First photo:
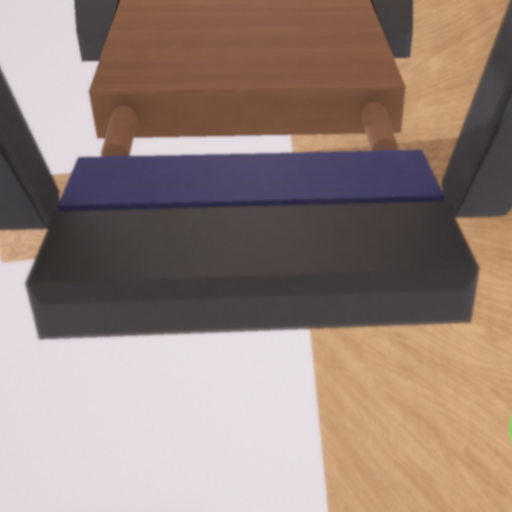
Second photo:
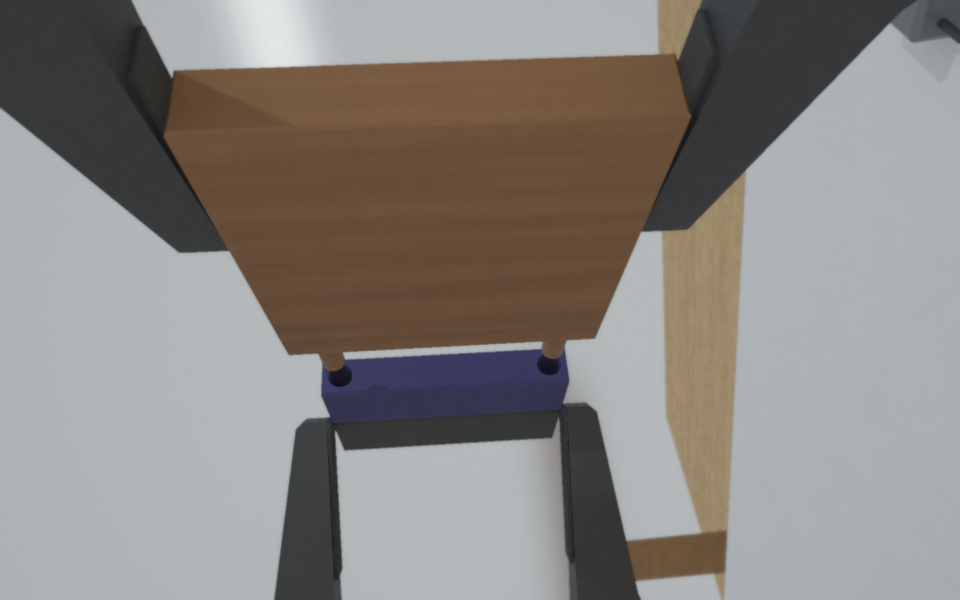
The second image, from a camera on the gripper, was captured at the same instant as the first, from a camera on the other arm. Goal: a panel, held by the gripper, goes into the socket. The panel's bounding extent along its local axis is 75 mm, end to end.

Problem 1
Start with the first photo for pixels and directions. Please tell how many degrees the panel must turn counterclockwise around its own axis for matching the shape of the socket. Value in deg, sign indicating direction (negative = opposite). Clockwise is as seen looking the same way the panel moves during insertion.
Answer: 0
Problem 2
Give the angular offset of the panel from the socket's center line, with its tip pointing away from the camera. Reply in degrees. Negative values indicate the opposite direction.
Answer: 5
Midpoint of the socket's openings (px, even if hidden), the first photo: (253, 176)
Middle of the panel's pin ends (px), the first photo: (252, 155)
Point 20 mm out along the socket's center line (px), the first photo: (252, 126)
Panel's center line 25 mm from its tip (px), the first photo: (249, 89)
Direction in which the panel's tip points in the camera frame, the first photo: [0.08, 0.64, -0.76]
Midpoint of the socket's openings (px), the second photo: (445, 370)
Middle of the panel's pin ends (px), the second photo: (443, 355)
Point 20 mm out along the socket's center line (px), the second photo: (443, 322)
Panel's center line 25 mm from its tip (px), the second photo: (441, 299)
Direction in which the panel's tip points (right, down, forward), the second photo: [-0.03, 0.44, 0.90]
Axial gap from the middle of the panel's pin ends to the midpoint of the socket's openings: 7 mm
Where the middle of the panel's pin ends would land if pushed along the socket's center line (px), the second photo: (444, 371)
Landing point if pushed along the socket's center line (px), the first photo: (252, 174)
